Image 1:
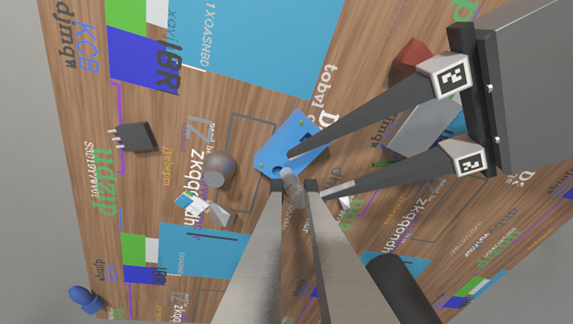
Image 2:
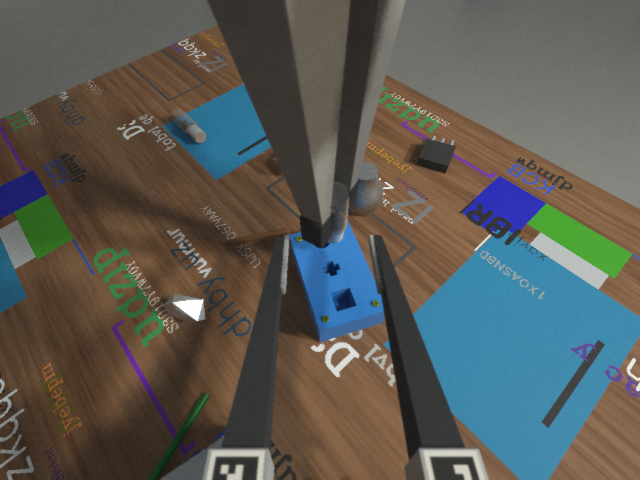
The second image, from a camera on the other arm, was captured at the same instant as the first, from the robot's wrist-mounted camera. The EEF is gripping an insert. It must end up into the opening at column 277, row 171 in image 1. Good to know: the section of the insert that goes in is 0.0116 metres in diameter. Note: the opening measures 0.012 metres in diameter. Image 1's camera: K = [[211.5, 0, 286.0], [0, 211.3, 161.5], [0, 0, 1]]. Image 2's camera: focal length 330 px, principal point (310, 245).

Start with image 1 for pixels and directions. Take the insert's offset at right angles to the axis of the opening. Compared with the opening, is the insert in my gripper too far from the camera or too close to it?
It's too close to the camera.
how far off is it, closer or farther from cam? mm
closer, 11.4 mm
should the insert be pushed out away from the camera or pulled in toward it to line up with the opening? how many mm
pushed out away from the camera, 11.4 mm
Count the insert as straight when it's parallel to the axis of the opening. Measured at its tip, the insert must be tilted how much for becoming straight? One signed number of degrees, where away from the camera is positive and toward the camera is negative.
-3.8°
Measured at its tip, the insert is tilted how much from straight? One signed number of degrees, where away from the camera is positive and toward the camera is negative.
+3.8°
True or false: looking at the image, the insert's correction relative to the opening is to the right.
False
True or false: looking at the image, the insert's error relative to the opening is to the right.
True
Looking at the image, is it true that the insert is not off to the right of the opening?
No
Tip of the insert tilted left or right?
Left
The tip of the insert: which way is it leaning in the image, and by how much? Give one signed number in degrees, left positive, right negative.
8.7°
